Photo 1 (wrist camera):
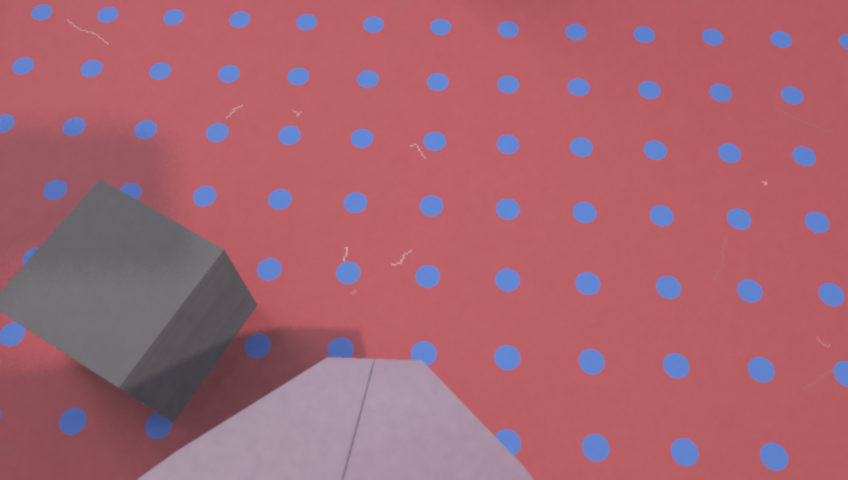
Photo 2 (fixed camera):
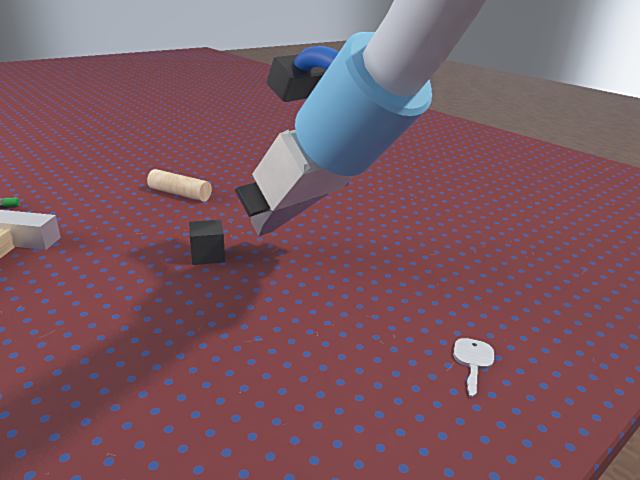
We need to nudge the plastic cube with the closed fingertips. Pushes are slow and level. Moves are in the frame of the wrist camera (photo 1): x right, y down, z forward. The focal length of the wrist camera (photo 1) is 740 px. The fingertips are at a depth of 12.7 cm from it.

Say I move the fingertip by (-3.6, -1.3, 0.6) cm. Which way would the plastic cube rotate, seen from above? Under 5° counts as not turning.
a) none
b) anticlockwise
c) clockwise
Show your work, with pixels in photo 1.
The push goes from (374, 396) to (176, 315).
In photo 1, it goes mostly left.
The center of mass is at (137, 304). Projected to the push's height, it's at (124, 291).
The push's line passes through the center of mass.
Pushing left, through the center of mass, slides it with almost no turn.
Answer: a
